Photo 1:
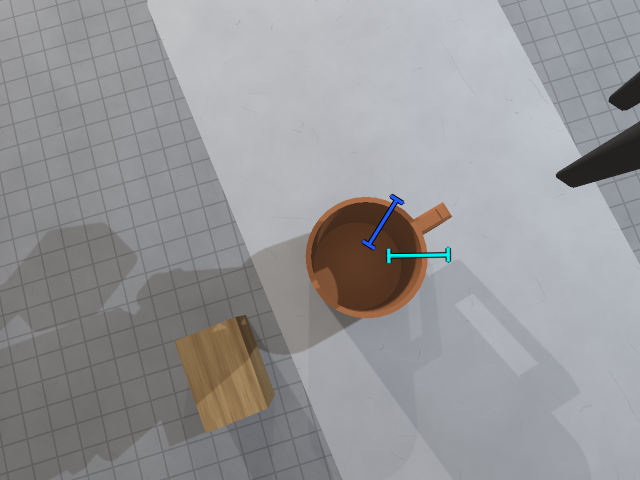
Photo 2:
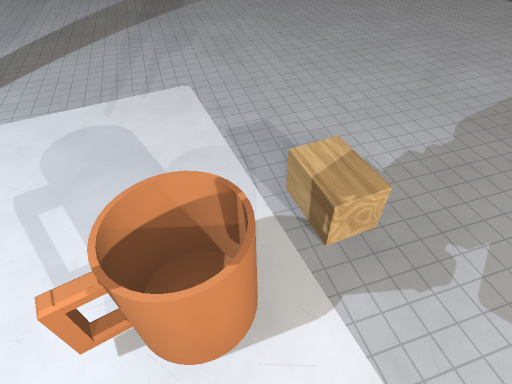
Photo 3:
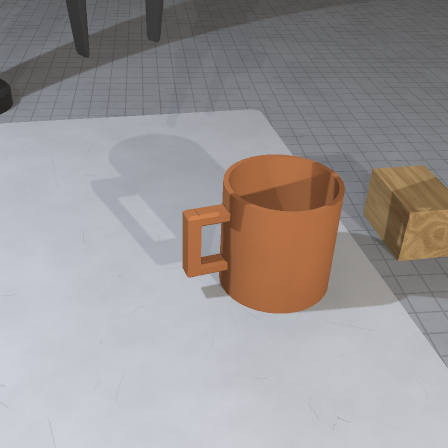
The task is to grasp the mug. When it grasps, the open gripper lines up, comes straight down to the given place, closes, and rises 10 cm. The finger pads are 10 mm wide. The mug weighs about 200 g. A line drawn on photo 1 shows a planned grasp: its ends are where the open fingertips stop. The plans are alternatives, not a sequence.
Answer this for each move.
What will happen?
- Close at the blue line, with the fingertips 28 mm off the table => It's held firmly, and lifts cleanly.
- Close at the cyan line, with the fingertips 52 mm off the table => It's held firmly, and lifts cleanly.
